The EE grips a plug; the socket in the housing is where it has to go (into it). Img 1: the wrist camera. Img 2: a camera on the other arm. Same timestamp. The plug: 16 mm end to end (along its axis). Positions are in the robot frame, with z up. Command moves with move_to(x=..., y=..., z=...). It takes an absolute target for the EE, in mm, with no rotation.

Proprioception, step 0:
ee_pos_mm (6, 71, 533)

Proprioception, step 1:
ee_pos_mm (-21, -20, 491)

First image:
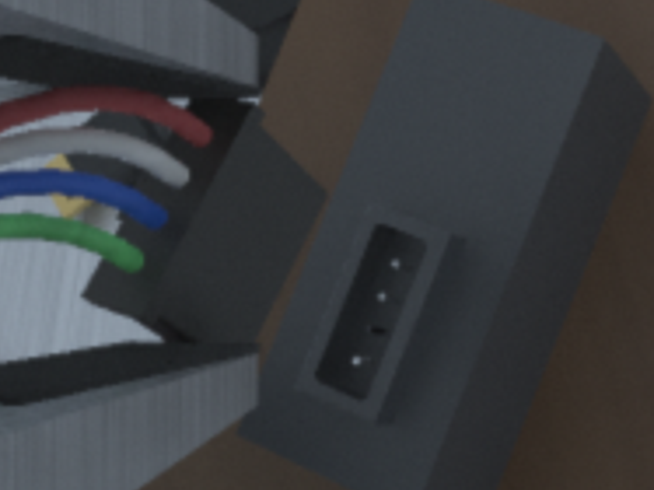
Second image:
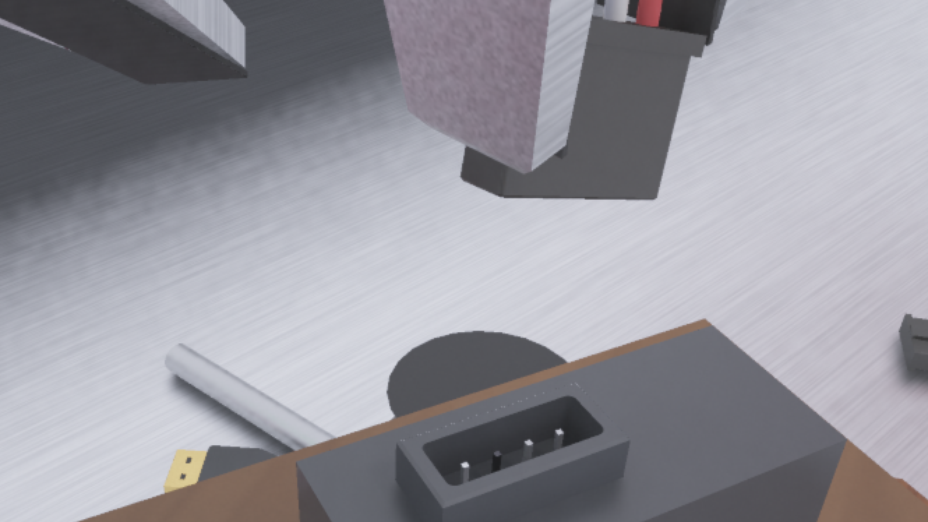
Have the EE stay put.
move_to(x=-21, y=-20, z=491)
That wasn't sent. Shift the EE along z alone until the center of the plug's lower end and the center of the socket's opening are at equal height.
move_to(x=-21, y=-20, z=458)
